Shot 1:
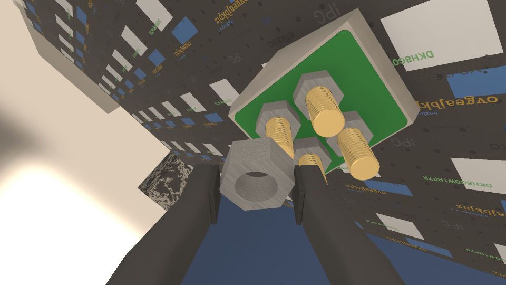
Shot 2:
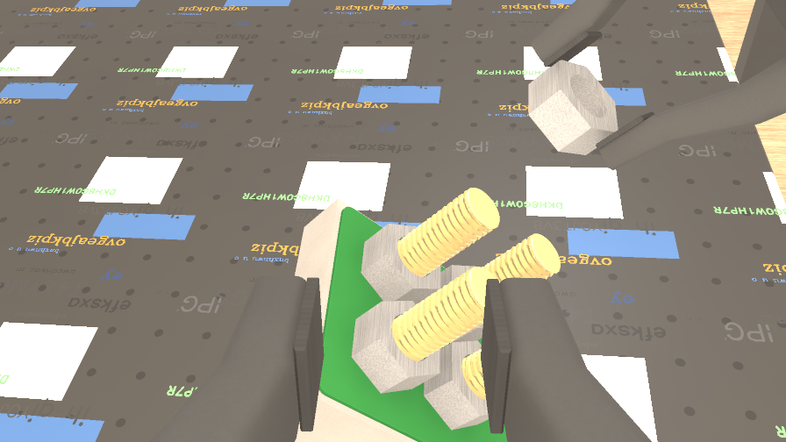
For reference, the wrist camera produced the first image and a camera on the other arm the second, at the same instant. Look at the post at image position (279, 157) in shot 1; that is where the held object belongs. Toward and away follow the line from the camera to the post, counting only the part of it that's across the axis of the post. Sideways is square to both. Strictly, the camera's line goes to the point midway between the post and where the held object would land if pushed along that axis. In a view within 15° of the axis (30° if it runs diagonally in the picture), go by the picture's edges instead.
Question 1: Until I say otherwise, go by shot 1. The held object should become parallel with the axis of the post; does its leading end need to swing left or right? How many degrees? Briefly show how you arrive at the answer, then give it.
Leading end at [257, 163]
10 mm back along its center line: [256, 176]
If it were straight, that would be at [256, 174]
The difference has a component of 0.1 px right
At about 2.04 px/mm, that's 0.1 / 2.04 = 0.0 mm
Its tail end leans asin(0.0 / 10) = 0° that way
Answer: 0°

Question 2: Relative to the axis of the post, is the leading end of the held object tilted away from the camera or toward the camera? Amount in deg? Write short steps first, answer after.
If it were straight, the held object would be seen about 35° from end-on
It's seen about 42° from end-on
Its tail end leans 42 - 35 = 7° away from the camera, so its leading end points toward the camera
Answer: Toward, 7°

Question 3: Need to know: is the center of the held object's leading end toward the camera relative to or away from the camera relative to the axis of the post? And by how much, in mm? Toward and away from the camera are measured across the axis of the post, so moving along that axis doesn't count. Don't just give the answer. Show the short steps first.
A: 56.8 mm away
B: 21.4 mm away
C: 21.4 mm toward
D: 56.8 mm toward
Shot 1: leading end at [257, 163], post at [279, 157]
Shot 2: leading end at [556, 120], post at [484, 206]
Let g be the gap along the axis, d the offset away from shot 1's camera, and s the offset to the right in shot 1
s ≈ -12.9 mm
In shot 1 it looks 2.5 mm out along the axis: 0.55 g + 0.83 d + 0.05 s = 2.5
In shot 2 it looks 44.0 mm out along the axis: 0.89 g - 0.46 d - 0.03 s = 44.0
Solving: g = 38.0 mm, d = -21.4 mm
Answer: C

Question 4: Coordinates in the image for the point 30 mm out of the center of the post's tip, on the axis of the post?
[280, 185]

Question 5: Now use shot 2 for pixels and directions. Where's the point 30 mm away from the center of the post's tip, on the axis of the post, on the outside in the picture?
[541, 166]

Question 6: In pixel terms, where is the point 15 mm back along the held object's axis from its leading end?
[584, 98]

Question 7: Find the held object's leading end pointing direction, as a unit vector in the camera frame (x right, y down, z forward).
[-0.59, 0.47, 0.66]

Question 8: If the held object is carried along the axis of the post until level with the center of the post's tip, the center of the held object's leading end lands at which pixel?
[487, 171]

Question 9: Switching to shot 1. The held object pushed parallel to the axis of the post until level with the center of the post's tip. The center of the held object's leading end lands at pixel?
[259, 128]

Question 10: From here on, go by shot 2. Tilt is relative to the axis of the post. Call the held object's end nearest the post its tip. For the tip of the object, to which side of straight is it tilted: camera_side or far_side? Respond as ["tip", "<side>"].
["tip", "far_side"]
